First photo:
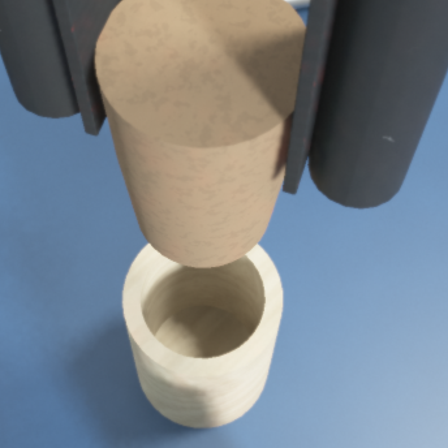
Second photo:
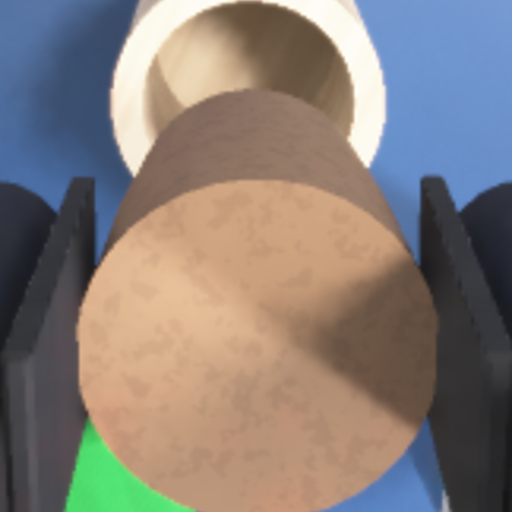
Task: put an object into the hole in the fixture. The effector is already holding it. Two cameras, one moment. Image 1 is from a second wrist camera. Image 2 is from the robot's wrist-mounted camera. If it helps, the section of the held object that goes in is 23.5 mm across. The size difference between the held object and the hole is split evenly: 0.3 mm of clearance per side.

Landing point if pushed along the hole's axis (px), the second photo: (248, 105)
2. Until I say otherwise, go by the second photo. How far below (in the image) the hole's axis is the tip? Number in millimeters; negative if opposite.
0
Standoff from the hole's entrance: 40 mm
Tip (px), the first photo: (203, 204)
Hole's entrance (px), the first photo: (202, 296)
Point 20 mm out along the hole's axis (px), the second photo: (249, 149)
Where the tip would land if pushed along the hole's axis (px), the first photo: (203, 295)
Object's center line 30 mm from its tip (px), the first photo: (204, 96)
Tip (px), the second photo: (251, 201)
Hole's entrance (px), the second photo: (248, 106)
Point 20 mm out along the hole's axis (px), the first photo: (202, 255)
